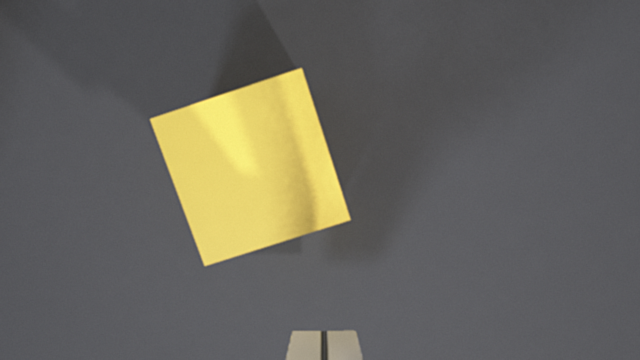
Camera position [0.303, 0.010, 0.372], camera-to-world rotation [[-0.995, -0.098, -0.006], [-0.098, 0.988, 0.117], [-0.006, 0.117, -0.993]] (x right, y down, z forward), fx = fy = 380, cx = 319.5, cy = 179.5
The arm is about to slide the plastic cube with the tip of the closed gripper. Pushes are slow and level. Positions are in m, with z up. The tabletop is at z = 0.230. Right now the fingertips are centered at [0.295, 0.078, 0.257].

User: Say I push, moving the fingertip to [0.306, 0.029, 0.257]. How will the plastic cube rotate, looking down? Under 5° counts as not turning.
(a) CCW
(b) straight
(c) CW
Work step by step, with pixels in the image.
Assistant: The push goes from [324, 349] to [304, 193].
In the image, it goes mostly up.
The center of mass is at [263, 164].
The push's line passes right of the center of mass.
Pushing up, right of the center of mass, turns it counterclockwise.
Answer: a
